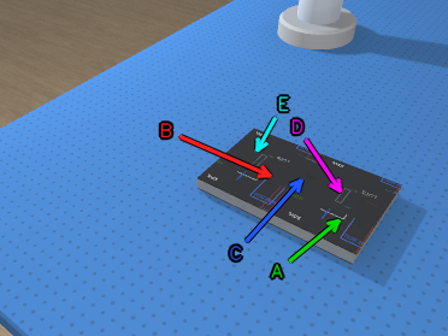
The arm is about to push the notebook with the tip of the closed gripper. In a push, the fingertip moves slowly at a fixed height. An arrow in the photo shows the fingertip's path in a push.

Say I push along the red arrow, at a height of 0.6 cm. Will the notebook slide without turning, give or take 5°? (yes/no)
yes
